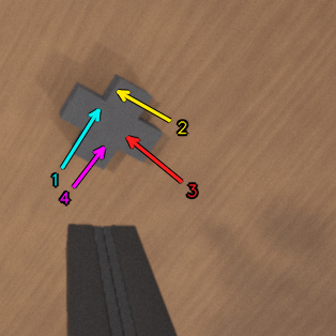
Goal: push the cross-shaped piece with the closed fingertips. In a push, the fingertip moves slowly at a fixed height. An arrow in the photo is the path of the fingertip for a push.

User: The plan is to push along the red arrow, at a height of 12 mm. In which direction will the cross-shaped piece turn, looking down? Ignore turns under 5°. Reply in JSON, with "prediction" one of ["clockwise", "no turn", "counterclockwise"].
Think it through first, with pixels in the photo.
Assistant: The push goes from (180, 181) to (128, 138).
In the photo, it goes mostly left.
The center of mass is at (109, 122).
The push's line passes through the center of mass.
Pushing left, through the center of mass, slides it with almost no turn.
Answer: {"prediction": "no turn"}
